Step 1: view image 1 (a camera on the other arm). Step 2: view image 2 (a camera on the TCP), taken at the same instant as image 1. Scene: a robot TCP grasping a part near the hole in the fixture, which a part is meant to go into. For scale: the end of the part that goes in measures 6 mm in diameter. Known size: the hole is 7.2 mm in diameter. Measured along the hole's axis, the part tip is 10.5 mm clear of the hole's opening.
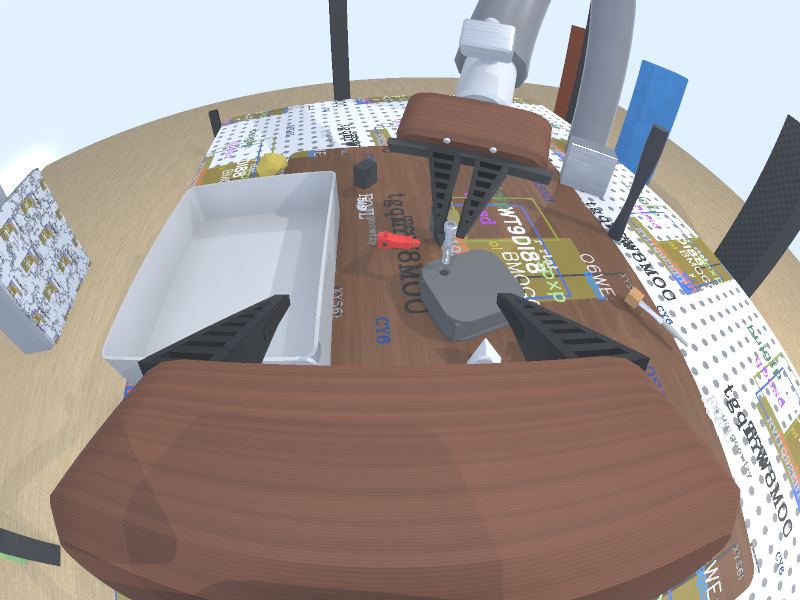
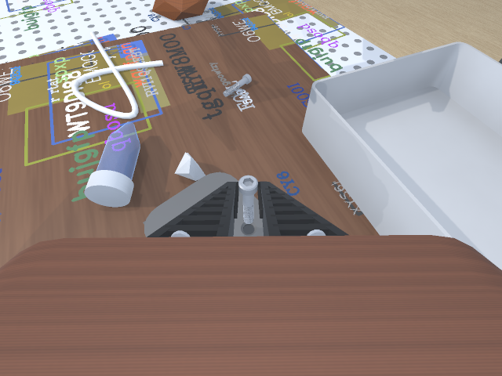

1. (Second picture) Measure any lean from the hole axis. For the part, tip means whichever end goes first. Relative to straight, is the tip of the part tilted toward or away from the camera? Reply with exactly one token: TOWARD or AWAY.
TOWARD
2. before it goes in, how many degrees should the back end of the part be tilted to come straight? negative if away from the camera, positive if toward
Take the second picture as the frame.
+2°
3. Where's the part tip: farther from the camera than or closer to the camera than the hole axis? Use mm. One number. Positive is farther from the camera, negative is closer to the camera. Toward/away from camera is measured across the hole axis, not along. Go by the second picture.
0
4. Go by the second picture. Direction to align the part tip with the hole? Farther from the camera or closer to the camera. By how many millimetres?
0 mm
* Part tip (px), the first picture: x=445, y=261
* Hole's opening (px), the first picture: x=444, y=271
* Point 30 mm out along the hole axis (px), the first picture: x=448, y=241
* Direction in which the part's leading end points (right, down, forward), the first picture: [0.00, 0.61, 0.79]
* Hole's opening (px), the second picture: x=248, y=228
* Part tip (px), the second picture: x=248, y=219
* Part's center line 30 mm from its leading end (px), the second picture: x=248, y=190
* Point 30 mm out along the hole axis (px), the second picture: x=248, y=203
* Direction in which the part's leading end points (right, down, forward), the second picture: [0.00, 0.59, 0.81]
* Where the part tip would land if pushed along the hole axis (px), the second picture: x=248, y=227
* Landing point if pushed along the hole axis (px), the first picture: x=444, y=271
